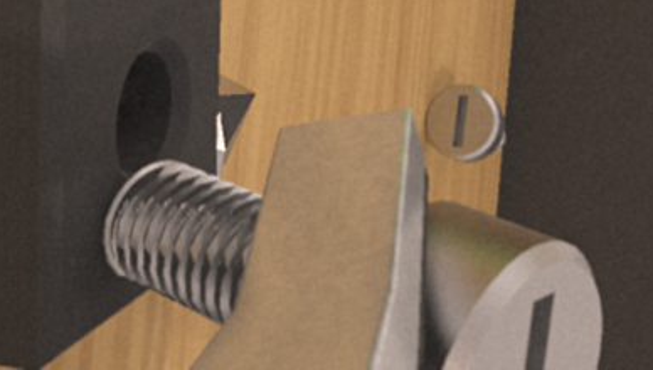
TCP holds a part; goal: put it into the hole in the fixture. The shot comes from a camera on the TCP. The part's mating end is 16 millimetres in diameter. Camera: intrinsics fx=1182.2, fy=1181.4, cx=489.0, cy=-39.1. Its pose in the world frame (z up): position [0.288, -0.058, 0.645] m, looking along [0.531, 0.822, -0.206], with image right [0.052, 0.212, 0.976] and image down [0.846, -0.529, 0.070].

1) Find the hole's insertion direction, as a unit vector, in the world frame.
[0.00, 0.00, -1.00]
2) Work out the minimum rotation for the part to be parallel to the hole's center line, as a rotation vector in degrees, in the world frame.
[-23, 6, 0]
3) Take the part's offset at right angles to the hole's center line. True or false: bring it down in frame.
False
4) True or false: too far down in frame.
True
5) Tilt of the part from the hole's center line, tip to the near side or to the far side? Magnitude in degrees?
21° to the far side
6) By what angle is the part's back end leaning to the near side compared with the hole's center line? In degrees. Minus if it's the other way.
21
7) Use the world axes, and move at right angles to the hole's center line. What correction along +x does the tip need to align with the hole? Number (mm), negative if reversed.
-7.5
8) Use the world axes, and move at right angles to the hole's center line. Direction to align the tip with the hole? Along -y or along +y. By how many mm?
11.2 mm +y
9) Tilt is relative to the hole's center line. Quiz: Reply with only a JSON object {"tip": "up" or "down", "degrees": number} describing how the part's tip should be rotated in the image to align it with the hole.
{"tip": "down", "degrees": 11}
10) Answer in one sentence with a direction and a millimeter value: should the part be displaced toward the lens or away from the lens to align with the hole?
It should be displaced 2.7 mm away from the lens.
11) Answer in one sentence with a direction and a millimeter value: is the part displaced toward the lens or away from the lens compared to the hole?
It is displaced 2.7 mm toward the lens.
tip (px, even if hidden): x=151, y=217
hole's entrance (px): x=155, y=114
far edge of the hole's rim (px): x=183, y=119
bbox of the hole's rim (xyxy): [124, 52, 184, 176]
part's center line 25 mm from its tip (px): x=288, y=281
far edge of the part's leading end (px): x=191, y=223
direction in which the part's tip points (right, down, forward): [-0.80, -0.18, 0.57]
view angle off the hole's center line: 63°
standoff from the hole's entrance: 3.1 mm
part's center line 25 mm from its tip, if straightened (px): x=335, y=240
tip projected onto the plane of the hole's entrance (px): x=129, y=214
